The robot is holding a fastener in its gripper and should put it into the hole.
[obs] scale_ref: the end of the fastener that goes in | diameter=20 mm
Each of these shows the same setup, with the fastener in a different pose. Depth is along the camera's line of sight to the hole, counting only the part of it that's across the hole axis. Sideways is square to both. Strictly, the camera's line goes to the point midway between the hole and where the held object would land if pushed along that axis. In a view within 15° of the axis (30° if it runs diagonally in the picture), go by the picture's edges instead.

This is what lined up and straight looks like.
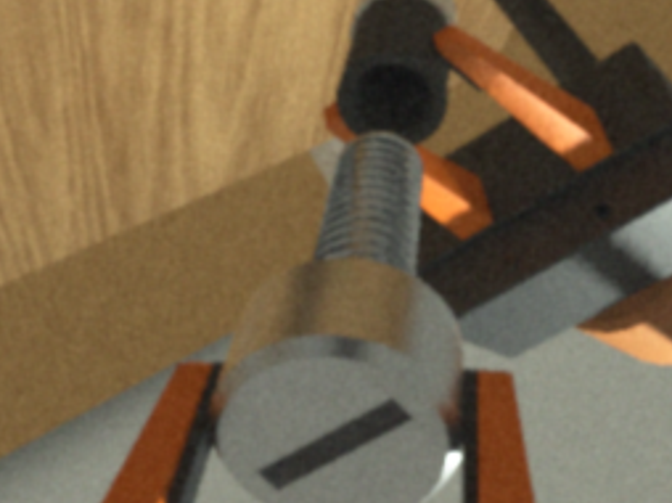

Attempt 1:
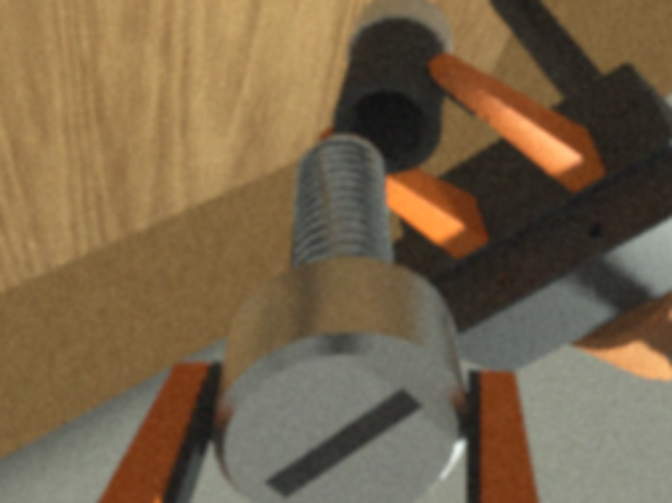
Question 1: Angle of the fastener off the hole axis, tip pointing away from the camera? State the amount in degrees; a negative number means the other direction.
+2.5
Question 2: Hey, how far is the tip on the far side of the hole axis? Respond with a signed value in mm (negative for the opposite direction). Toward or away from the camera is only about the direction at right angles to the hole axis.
-5.6
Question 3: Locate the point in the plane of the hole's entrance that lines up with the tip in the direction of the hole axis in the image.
(357, 104)

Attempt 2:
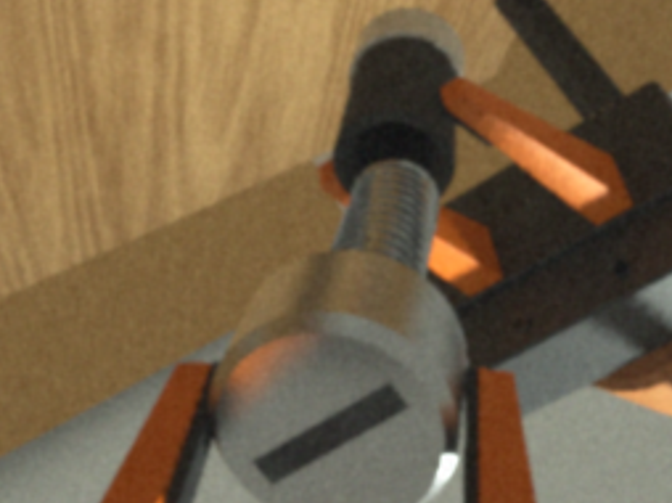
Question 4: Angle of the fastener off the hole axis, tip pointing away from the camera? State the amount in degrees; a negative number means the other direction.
+7.7
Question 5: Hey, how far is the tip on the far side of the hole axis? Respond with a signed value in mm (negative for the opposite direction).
+4.6
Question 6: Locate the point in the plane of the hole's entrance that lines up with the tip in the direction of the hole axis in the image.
(399, 181)

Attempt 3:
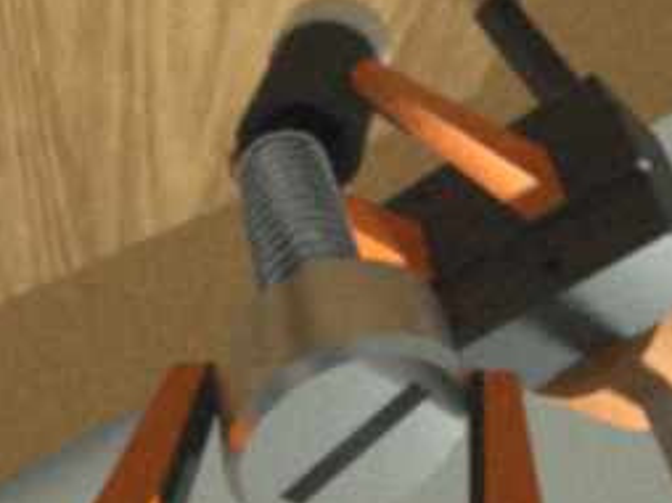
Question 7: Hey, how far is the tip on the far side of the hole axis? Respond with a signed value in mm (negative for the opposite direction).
+3.5
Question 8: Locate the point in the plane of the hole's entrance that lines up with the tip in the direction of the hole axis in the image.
(285, 157)

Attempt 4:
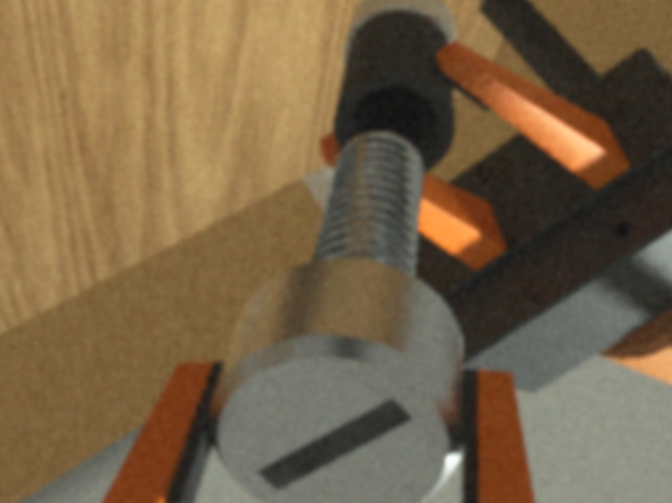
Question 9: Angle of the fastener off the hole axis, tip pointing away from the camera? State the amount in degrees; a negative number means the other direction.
-1.3
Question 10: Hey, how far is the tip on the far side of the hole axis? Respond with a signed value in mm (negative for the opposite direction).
+3.4
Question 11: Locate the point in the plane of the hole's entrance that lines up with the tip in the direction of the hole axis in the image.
(383, 140)
